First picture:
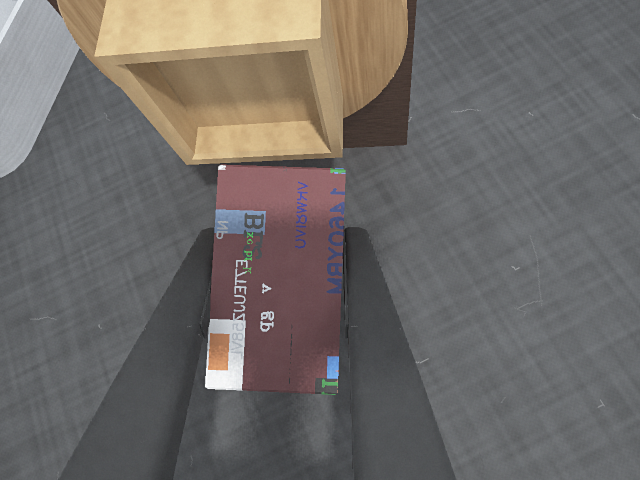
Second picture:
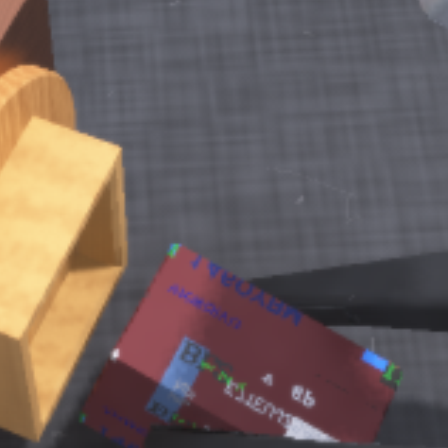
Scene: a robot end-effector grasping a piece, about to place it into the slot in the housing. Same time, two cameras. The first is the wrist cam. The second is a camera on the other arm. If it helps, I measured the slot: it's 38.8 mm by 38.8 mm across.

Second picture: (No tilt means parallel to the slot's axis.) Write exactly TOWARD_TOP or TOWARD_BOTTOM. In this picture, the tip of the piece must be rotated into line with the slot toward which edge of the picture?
TOWARD_BOTTOM
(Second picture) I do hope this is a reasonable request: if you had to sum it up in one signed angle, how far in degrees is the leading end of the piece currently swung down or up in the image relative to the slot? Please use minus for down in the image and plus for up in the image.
+8.4°
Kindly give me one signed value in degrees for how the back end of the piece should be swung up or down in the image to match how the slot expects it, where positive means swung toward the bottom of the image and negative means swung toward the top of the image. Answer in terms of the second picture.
-8.4°
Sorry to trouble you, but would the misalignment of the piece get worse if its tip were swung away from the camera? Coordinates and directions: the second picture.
No
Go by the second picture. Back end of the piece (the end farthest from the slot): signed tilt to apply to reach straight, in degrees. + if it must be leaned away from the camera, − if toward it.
-11.1°
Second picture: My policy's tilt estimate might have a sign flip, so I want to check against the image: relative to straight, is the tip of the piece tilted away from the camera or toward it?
The tip is tilted toward the camera.
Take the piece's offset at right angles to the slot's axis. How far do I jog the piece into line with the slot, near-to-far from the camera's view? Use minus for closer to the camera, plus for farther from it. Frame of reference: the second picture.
-24.7 mm
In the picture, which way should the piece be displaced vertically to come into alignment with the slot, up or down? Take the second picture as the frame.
Up
